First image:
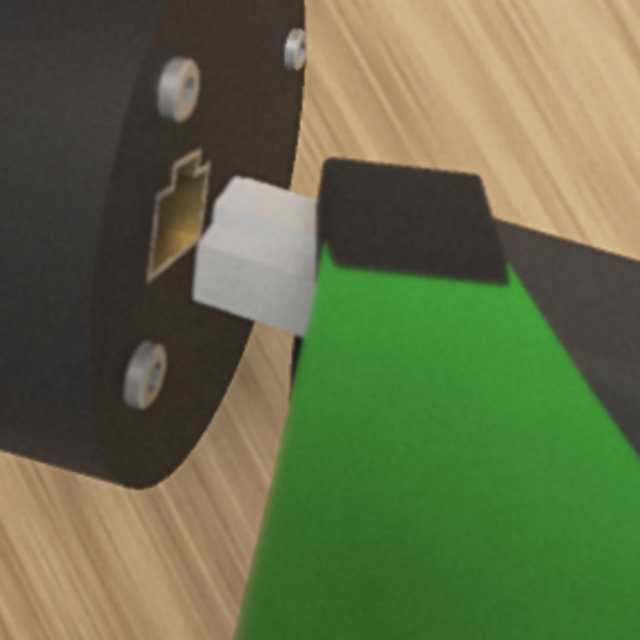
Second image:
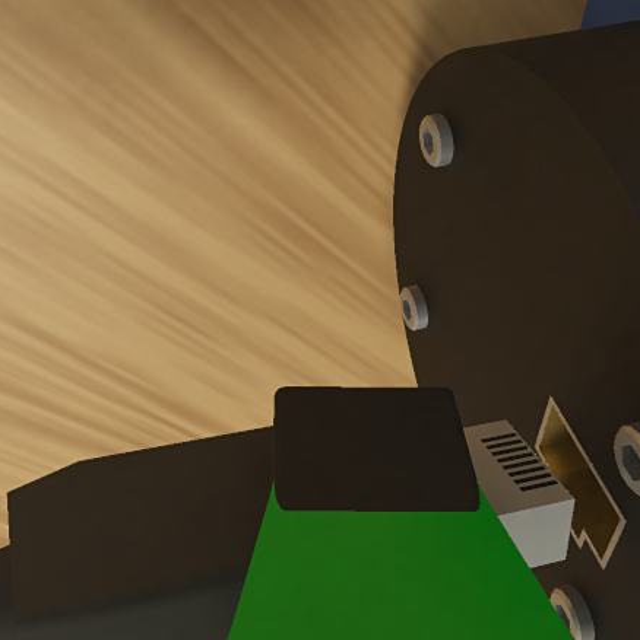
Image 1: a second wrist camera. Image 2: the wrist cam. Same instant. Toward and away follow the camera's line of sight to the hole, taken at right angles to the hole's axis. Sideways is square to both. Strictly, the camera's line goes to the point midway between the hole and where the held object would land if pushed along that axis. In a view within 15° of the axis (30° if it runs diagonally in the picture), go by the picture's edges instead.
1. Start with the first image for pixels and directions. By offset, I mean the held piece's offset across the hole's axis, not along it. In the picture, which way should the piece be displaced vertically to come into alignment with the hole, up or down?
Up

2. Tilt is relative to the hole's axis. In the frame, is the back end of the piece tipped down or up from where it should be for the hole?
down

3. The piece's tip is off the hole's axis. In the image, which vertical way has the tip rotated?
Up

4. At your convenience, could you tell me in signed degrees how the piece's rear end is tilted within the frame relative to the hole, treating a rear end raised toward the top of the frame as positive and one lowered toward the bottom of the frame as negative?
-5.4°
